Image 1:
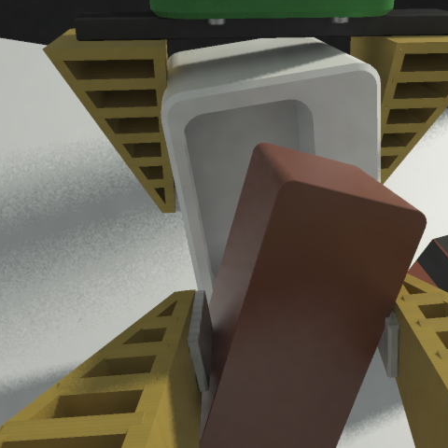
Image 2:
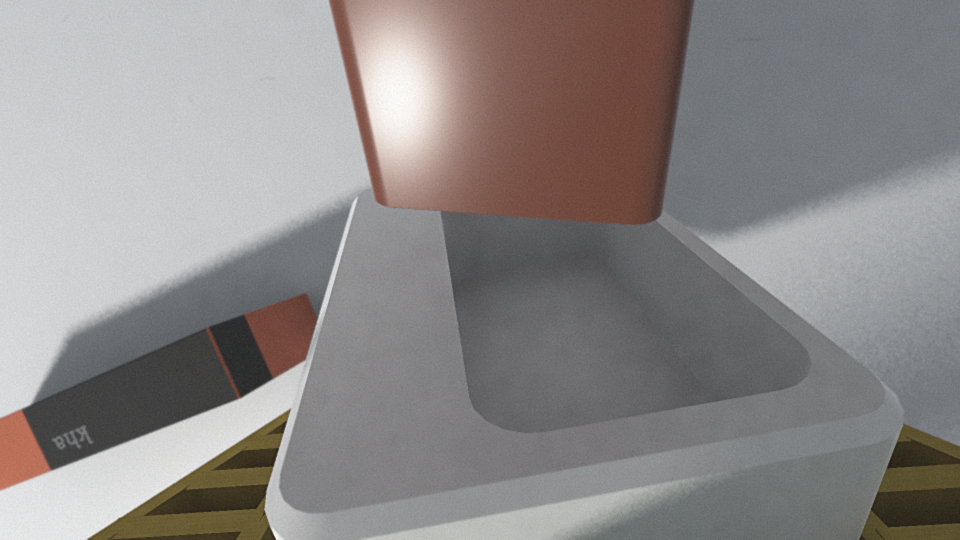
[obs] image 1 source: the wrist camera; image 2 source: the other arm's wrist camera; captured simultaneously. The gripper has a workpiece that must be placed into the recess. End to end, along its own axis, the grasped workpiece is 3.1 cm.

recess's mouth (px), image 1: [260, 220]
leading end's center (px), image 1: [274, 268]
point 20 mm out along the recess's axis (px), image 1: [274, 260]
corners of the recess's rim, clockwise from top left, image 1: [178, 117], [311, 95], [325, 301], [219, 321]
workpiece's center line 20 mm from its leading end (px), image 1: [291, 313]
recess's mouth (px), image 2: [563, 253]
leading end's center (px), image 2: [556, 102]
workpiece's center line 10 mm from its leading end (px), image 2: [557, 17]
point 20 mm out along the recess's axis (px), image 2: [558, 111]
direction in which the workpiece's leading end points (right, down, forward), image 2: [0.08, 0.80, 0.59]
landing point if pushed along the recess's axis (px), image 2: [561, 247]
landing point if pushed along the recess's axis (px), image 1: [260, 226]
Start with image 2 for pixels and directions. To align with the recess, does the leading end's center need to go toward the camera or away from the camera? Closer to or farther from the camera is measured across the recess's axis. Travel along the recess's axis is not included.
toward
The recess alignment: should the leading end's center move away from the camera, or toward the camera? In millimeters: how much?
toward, 1.9 mm
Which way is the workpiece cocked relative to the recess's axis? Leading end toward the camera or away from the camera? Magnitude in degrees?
away, 8.2 deg
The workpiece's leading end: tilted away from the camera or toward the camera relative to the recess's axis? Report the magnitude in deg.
away, 8.2 deg
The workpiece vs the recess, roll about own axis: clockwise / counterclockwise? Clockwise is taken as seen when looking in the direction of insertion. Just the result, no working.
clockwise
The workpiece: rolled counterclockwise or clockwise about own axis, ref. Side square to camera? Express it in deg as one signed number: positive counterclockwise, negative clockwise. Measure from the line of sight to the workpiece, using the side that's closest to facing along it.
-9.0
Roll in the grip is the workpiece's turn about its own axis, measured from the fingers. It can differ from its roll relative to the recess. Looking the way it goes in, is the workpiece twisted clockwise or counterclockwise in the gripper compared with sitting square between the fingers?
It's twisted clockwise in the gripper.
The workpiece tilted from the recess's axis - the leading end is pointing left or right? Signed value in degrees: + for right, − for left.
-2.6
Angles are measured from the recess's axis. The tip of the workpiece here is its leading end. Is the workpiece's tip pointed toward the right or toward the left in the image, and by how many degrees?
Toward the left, 2.6°
